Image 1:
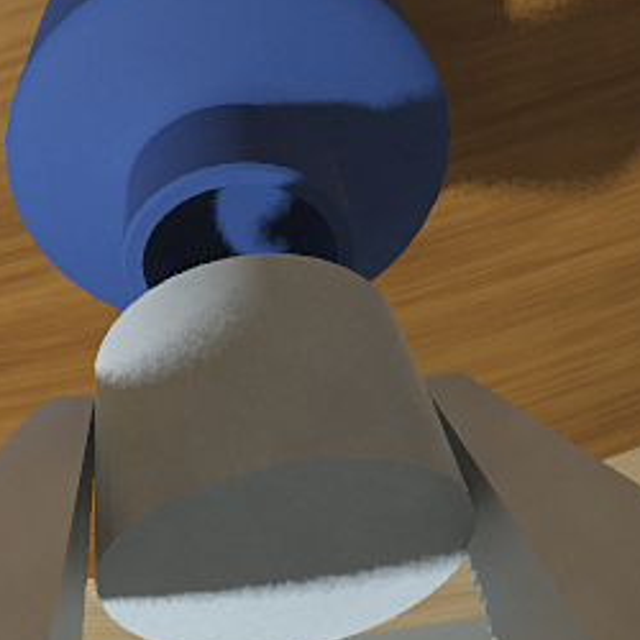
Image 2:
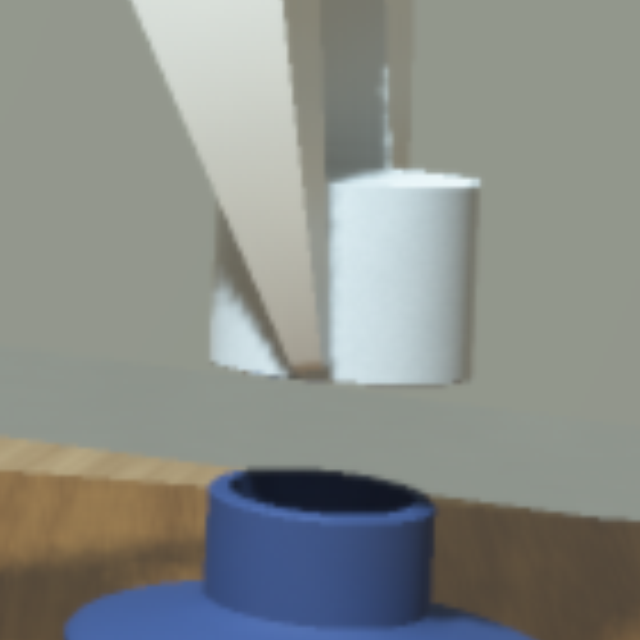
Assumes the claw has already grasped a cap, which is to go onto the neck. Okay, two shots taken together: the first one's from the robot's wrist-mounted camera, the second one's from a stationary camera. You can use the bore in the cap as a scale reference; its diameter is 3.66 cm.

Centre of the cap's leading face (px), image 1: (250, 374)
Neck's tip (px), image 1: (240, 264)
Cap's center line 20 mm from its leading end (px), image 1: (275, 499)
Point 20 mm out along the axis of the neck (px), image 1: (250, 366)
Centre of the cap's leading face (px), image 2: (340, 368)
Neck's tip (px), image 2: (321, 492)
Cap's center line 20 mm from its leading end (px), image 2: (345, 239)
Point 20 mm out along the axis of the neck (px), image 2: (328, 365)
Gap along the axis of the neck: 19.8 mm
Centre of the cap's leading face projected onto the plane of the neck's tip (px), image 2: (333, 494)
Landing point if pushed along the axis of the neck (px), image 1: (241, 274)
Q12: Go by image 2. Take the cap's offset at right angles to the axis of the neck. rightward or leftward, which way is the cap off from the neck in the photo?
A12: rightward
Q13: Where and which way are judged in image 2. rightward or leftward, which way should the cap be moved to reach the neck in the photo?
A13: leftward
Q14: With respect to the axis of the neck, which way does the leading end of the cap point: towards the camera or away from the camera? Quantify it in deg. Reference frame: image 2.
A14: 5 degrees towards
